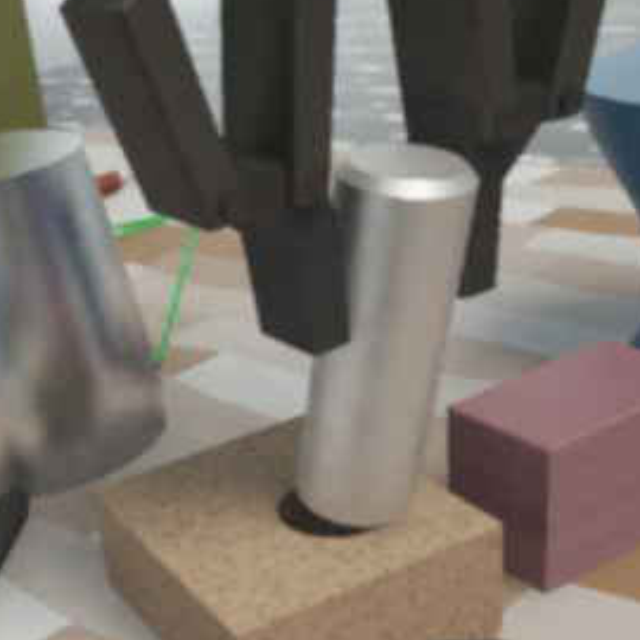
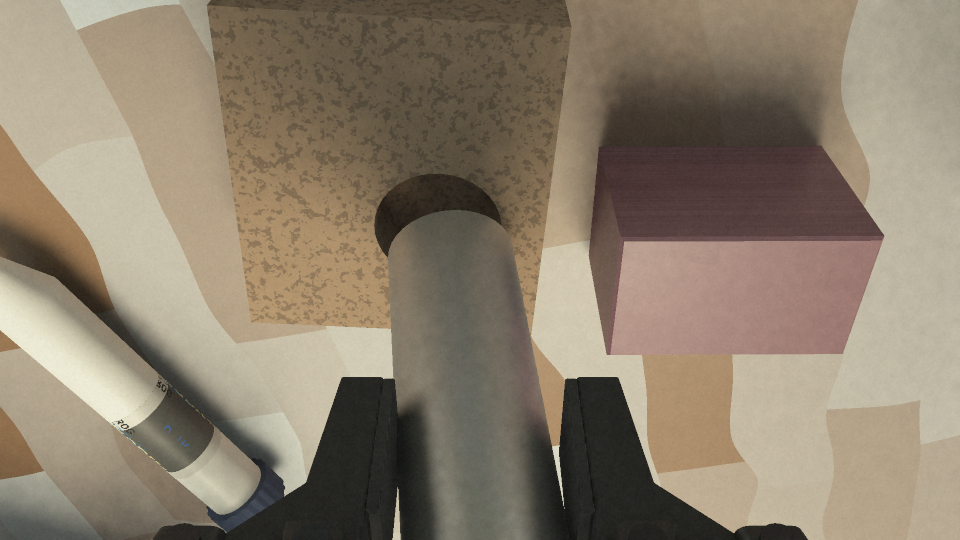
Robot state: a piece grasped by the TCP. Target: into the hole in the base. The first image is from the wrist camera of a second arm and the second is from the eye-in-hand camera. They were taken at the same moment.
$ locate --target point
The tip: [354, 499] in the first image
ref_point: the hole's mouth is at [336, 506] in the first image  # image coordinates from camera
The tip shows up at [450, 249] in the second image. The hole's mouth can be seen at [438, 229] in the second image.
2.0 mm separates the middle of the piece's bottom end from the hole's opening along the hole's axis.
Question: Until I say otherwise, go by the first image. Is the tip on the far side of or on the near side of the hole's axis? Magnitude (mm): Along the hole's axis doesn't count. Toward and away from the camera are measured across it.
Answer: near side, 1.3 mm
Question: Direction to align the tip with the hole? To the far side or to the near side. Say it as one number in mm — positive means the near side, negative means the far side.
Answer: -1.3
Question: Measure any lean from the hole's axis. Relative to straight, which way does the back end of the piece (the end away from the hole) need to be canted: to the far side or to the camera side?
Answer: Far side
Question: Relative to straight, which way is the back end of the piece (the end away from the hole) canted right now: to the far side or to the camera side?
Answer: Camera side
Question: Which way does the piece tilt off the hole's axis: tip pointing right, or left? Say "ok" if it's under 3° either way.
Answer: left
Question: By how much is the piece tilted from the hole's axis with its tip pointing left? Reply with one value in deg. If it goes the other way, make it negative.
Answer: 11
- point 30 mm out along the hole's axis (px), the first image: [325, 367]
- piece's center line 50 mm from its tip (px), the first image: [392, 259]
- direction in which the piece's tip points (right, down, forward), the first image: [-0.01, 0.83, 0.56]
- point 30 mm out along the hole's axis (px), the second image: [430, 336]
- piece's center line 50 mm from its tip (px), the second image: [479, 492]
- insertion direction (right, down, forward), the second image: [0.00, -0.60, 0.80]
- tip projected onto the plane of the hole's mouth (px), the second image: [450, 243]
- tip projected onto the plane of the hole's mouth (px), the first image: [355, 508]
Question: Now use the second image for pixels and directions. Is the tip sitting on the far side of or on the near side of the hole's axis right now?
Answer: far side
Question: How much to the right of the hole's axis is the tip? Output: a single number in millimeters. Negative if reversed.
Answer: 2.5
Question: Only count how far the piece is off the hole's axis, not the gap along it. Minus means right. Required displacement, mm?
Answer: 2.5 mm
